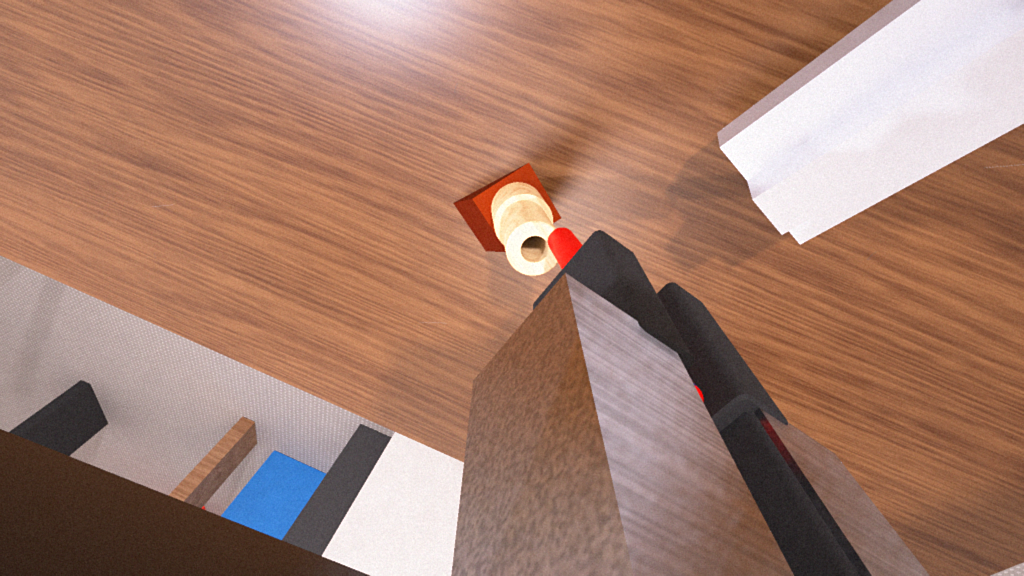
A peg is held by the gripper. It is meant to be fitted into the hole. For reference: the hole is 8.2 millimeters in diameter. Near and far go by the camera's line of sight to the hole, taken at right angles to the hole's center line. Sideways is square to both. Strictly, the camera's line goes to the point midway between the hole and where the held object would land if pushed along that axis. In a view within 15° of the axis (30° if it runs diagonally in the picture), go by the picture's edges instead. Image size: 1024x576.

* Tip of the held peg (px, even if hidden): (560, 240)
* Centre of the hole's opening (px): (534, 249)
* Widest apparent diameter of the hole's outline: 28 px
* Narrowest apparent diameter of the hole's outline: 27 px
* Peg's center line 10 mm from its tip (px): (568, 250)
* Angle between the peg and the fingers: 8 degrees
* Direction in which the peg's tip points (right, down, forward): [-0.10, -0.38, 0.92]
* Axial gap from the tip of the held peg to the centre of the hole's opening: 2.1 mm
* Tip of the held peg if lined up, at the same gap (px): (535, 251)
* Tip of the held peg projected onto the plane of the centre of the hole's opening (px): (559, 237)
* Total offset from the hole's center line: 7.8 mm
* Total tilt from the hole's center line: 1 degree
